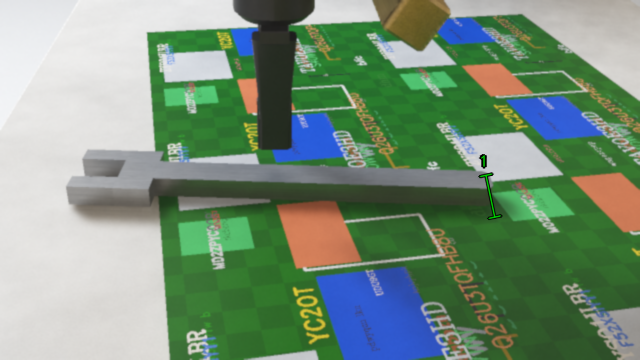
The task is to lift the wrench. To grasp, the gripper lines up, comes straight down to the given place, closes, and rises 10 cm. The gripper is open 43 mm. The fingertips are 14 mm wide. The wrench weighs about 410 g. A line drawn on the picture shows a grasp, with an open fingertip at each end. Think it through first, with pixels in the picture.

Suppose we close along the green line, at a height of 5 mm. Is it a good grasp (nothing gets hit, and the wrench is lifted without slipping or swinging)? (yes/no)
Open fingertips: (494, 217) and (485, 175)
Way in: clear.
The fingers overlap it by 6 mm from their tips.
Width at the pads: 18 mm
Once gripped, the pads press on it head-on.
Weight: about 410 g
Center of mass: (264, 181), 120 mm horizontally from the middle of where it's gripped
That's more twist than the pads can resist.
Answer: no
